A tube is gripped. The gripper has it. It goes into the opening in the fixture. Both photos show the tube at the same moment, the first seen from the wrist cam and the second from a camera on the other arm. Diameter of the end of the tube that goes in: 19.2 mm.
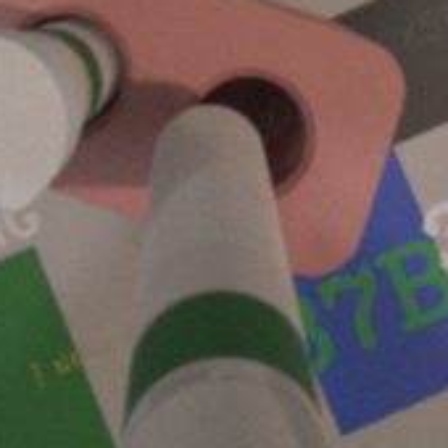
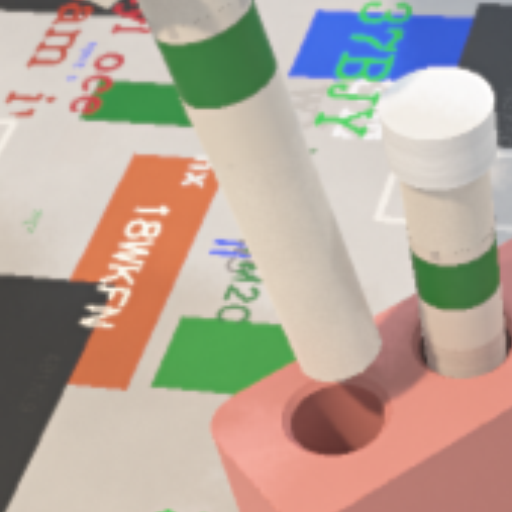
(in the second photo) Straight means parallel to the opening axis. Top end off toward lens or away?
away
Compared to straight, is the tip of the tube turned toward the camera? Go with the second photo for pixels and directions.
Yes
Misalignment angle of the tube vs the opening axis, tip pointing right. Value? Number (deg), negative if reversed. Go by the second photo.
8
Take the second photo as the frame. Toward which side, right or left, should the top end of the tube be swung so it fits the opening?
right
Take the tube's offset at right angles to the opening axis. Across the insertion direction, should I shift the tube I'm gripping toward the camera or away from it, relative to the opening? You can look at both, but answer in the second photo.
I should shift it toward the camera.
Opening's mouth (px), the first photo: (248, 136)
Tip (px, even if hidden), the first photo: (208, 157)
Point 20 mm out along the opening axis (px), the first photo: (249, 156)
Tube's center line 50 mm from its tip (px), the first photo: (215, 293)
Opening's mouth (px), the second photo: (336, 414)
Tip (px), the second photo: (341, 354)
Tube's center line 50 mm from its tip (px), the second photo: (263, 164)
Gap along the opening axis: 12.1 mm
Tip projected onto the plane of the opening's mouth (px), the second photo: (350, 392)
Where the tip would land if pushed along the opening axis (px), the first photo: (210, 144)
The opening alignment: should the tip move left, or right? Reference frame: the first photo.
Right
